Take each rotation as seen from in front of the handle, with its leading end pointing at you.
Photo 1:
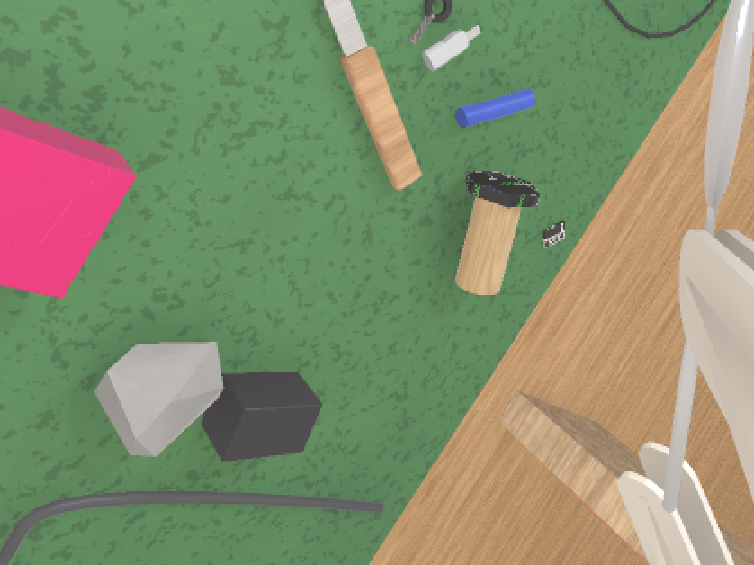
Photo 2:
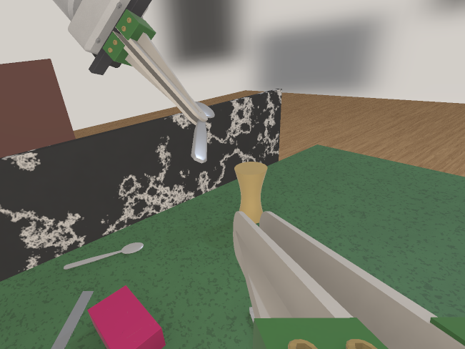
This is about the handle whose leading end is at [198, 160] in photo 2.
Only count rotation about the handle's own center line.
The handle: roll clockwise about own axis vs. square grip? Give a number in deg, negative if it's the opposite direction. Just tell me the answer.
-18
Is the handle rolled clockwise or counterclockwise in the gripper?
Counterclockwise
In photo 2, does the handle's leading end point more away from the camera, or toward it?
Toward
